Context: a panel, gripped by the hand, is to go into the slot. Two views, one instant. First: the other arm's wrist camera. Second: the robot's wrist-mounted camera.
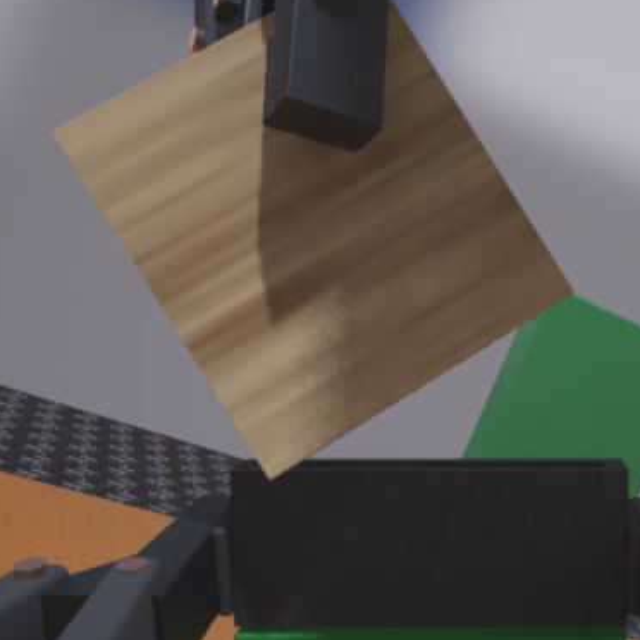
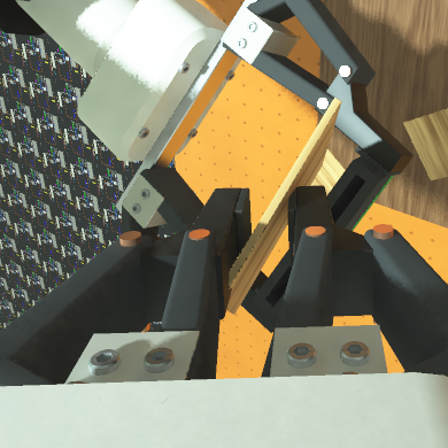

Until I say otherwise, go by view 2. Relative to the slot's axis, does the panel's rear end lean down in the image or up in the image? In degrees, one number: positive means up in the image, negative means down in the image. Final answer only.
+23

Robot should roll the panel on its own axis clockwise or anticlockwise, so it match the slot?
clockwise

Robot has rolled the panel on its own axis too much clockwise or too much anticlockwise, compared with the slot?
anticlockwise

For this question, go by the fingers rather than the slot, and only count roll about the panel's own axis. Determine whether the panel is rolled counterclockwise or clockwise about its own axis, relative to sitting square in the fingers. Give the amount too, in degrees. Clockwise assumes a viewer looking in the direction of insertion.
31° clockwise

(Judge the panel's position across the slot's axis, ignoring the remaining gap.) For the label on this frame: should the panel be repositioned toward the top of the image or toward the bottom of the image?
Bottom

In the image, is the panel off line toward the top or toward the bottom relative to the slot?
Toward the top

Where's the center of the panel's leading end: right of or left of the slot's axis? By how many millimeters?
7.9 mm left

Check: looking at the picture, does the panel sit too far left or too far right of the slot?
Too far left

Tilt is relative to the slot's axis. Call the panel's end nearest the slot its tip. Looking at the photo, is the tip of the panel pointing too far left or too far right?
It's pointing too far left.

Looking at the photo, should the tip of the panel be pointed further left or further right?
It should be pointed further right.
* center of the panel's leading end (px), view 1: (426, 384)
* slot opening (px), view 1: (432, 464)
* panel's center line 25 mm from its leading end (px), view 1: (346, 256)
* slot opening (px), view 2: (313, 242)
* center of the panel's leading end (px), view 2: (277, 235)
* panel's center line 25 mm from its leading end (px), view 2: (278, 222)
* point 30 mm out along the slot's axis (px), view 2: (283, 265)
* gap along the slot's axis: 15.5 mm
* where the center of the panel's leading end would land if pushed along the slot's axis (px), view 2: (293, 225)
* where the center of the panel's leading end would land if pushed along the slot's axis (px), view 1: (427, 475)

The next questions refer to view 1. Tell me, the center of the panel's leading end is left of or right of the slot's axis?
left

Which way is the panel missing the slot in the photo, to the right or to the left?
It's missing it to the left.

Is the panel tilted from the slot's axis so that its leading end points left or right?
right
